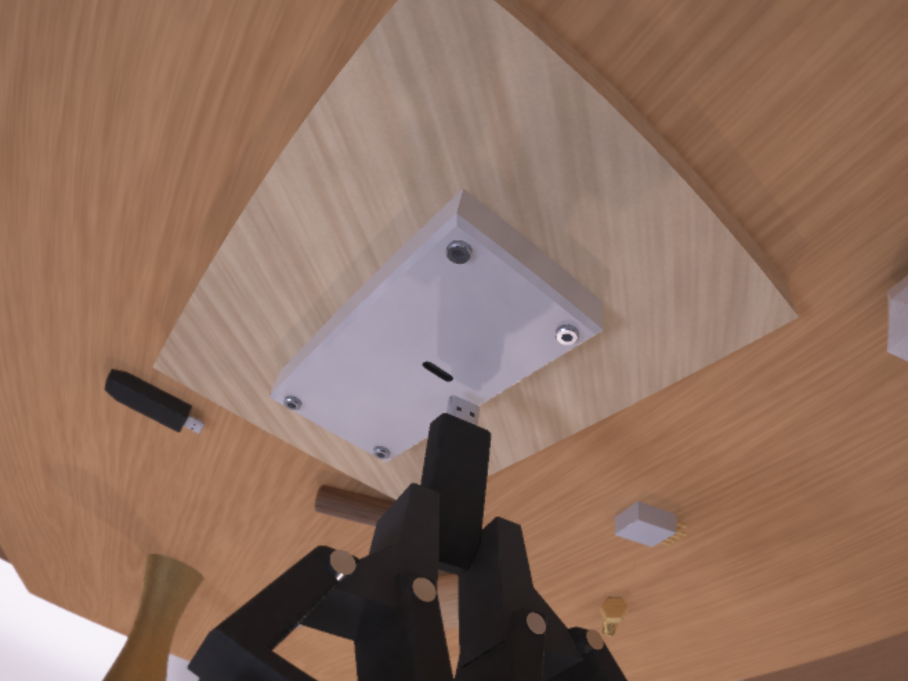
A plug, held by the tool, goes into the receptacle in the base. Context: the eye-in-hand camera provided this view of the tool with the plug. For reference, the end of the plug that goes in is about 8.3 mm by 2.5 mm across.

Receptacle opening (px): [438, 371]
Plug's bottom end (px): [464, 402]
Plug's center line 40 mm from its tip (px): [443, 561]
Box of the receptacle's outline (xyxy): [422, 361, 453, 381]
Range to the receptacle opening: 14.6 cm
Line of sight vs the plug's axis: 57°
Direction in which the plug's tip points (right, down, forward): [0.11, -0.84, 0.53]
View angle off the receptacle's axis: 50°
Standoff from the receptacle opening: 3.3 mm
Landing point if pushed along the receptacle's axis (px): [466, 391]
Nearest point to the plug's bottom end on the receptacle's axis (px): [435, 382]

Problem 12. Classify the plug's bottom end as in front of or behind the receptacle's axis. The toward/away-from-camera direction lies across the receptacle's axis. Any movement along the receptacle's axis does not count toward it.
Behind

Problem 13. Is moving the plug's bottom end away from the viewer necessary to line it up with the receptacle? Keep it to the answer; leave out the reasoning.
No

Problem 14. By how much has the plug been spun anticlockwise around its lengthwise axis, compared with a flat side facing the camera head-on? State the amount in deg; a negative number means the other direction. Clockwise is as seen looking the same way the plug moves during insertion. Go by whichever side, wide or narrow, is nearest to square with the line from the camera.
-28

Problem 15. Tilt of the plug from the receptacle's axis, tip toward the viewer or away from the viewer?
Toward

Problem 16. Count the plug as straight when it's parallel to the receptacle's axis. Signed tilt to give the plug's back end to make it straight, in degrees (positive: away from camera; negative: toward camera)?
-4°

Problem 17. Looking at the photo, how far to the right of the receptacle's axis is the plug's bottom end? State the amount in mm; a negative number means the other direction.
7.5

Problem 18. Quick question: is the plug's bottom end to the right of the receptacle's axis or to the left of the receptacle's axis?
Right

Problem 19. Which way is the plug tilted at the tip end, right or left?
Left
